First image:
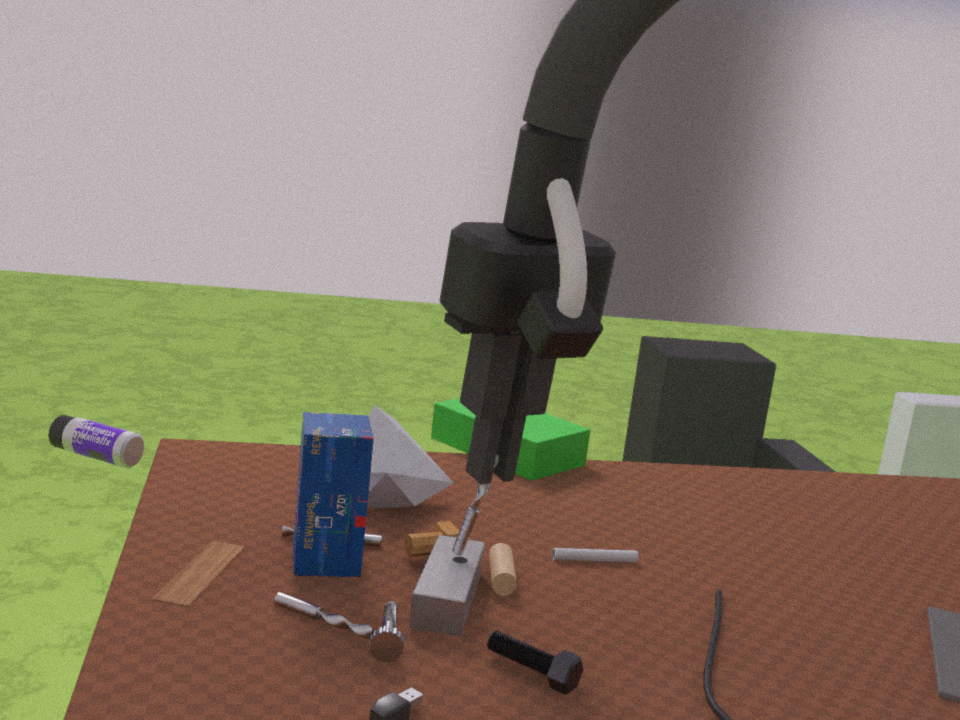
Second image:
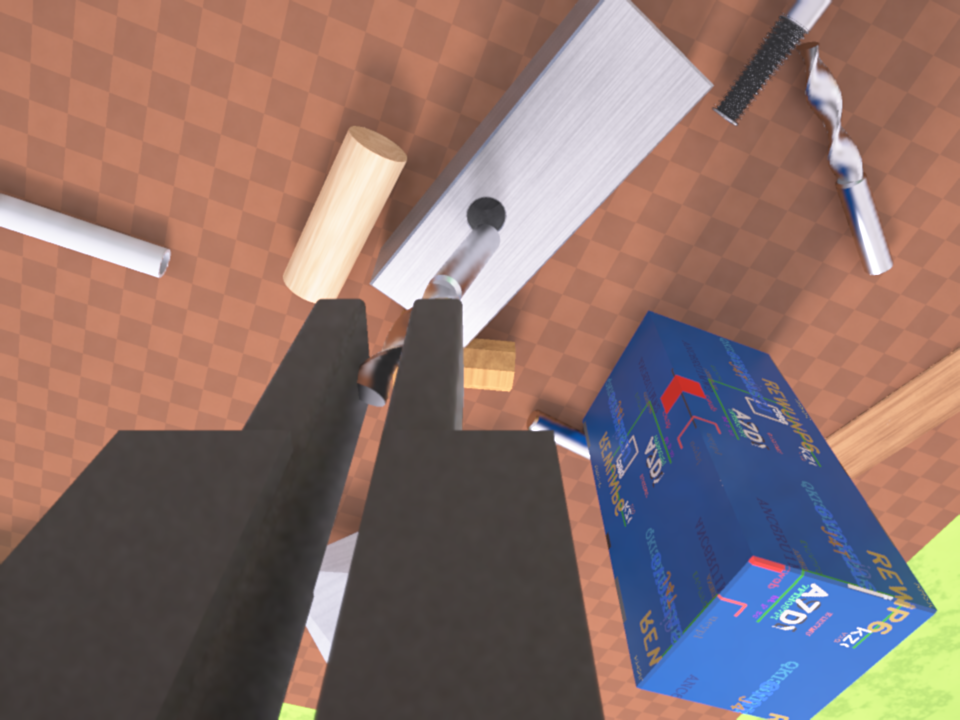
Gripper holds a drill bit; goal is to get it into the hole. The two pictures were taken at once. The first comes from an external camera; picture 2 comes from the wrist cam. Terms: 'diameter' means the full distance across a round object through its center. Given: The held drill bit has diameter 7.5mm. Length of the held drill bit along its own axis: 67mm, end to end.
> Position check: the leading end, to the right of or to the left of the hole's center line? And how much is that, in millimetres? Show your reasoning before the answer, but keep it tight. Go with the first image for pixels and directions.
Leading end at (456, 553), hole at (460, 559)
Gap along the axis ≈ 2.4 mm
Pushed straight in, it lands at (456, 556)
Its miss has a component of 3.9 px to the left
Scale that way ≈ 1.6 px/mm
Offset = 3.9 / 1.6 = 2.4 mm
Answer: 2.4 mm left
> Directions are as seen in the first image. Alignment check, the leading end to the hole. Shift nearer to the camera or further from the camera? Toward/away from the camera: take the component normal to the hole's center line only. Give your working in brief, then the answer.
The first image: leading end at (456, 553), hole at (460, 559)
The second image: leading end at (486, 237), hole at (486, 216)
Let g be the gap along the axis, d the offset away from the first image's camera, and s the offset to the right in the first image
s ≈ -2.4 mm
In the first image it looks 3.7 mm out along the axis: 0.91 g + 0.42 d = 3.7
In the second image it looks 5.0 mm out along the axis: 0.36 g + 0.77 d - 0.53 s = 5.0
Solving: g = 2.3 mm, d = 3.7 mm
Answer: Nearer
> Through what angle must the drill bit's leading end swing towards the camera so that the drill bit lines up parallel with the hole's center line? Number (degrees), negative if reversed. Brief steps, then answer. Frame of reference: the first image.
If it were straight, the drill bit would be seen about 66° from end-on
It's seen about 76° from end-on
Its rear end leans 76 - 66 = 10° further from the camera, so its leading end points nearer to the camera
Answer: -10
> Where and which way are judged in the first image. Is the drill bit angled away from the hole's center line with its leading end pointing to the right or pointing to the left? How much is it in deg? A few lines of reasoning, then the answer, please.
Leading end at (456, 553)
30 mm back along its center line: (474, 509)
If it were straight, that would be at (462, 508)
The difference has a component of 12.1 px to the right
At about 1.61 px/mm, that's 12.1 / 1.61 = 7.5 mm
Its rear end leans asin(7.5 / 30) = 14° that way, so its leading end points to the left
Answer: 14° left
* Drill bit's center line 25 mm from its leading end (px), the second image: (451, 282)
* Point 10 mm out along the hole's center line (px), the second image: (486, 232)
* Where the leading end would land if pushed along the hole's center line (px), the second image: (486, 233)
